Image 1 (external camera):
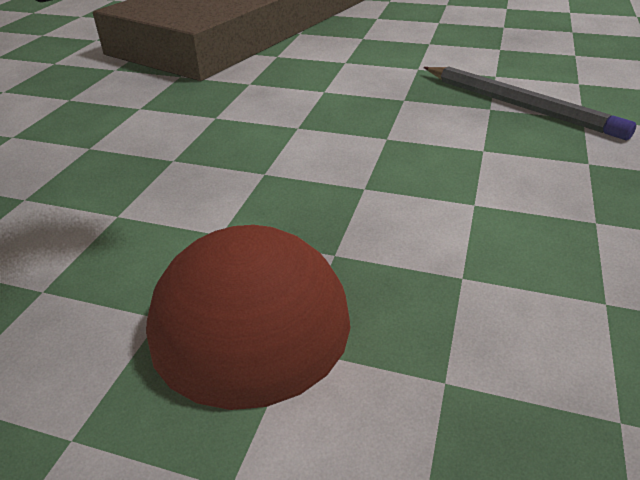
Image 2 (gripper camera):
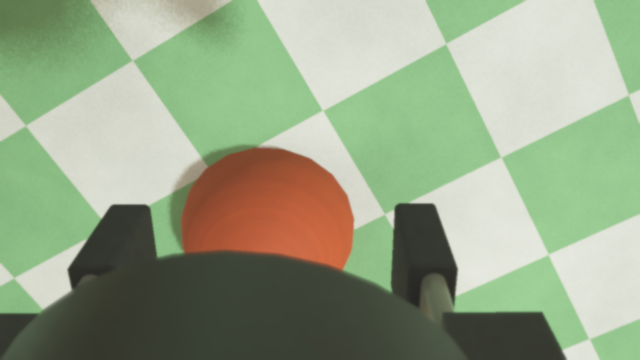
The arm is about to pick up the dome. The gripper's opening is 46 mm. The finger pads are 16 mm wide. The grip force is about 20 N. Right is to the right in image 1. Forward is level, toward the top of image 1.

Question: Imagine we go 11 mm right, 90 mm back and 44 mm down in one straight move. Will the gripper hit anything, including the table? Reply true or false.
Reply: false
